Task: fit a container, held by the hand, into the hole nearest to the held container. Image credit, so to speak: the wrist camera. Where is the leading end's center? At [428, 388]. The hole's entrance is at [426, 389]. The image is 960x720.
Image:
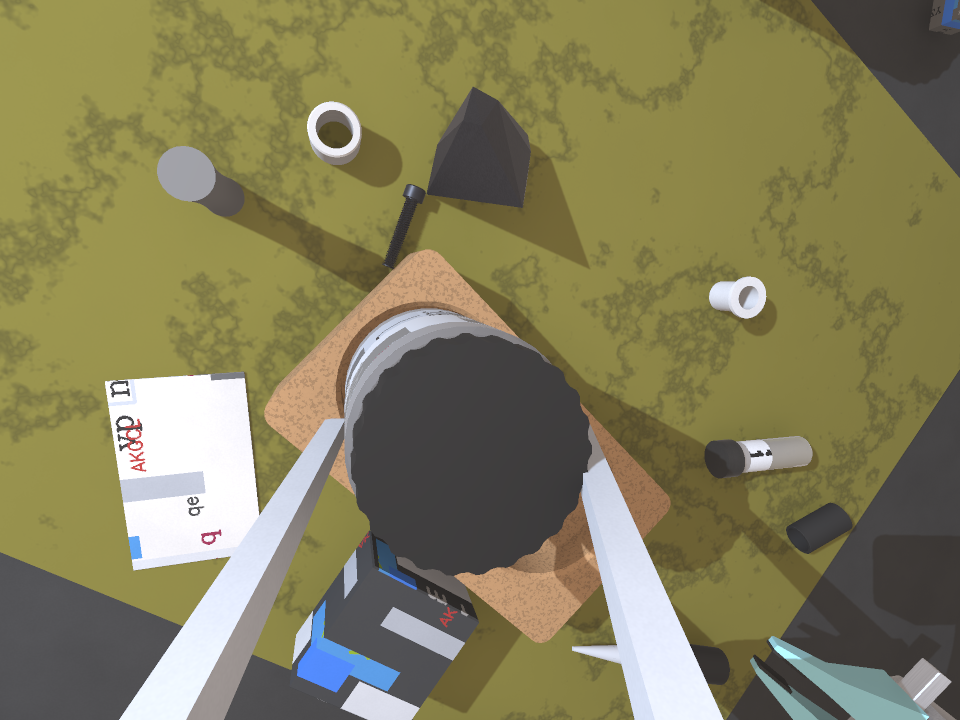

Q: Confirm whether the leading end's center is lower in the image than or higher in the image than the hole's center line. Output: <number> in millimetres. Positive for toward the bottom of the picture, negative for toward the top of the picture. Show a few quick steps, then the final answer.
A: Leading end at [428, 388], hole at [426, 389]
Gap along the axis ≈ 5.3 mm
Pushed straight in, it lands at [426, 386]
Its miss has a component of 3.1 px toward the top of the picture
Scale that way ≈ 2.37 px/mm
Offset = 3.1 / 2.37 = 1.3 mm
=> -1.3
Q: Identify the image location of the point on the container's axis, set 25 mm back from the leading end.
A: [438, 403]
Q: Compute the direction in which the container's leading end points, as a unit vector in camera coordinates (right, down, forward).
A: [-0.24, -0.16, 0.96]
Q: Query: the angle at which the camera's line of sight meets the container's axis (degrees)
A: 15
